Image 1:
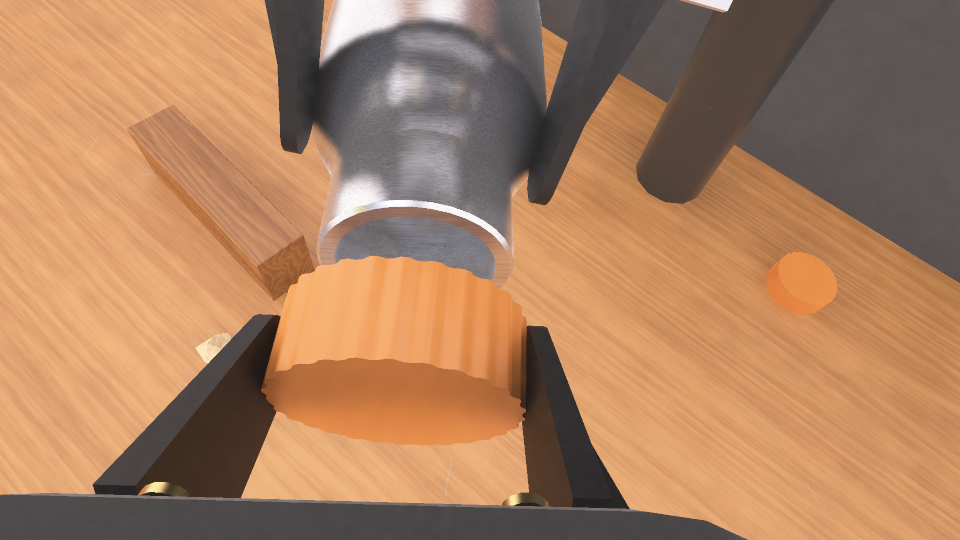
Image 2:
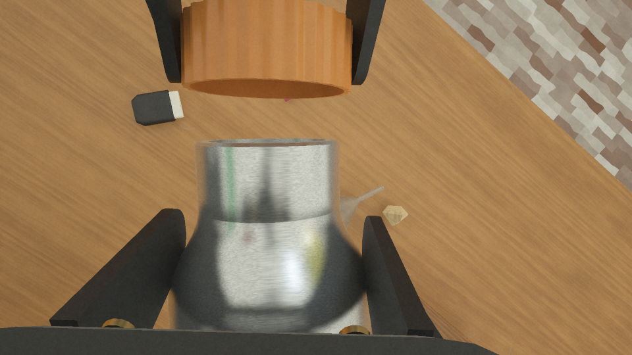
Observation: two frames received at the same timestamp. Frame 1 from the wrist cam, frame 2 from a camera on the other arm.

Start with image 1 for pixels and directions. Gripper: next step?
Move the held lid 2 mm away from the camera. Then push it straight on.

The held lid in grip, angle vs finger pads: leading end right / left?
Right
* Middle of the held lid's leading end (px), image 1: (408, 321)
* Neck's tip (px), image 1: (415, 266)
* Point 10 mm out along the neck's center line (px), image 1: (411, 308)
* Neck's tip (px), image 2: (268, 140)
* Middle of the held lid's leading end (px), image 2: (268, 90)
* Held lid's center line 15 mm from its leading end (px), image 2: (269, 35)
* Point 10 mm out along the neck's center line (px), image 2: (267, 105)
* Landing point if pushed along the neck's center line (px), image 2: (270, 140)
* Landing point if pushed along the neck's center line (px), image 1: (413, 262)

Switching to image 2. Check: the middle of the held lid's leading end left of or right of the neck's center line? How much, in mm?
0 mm
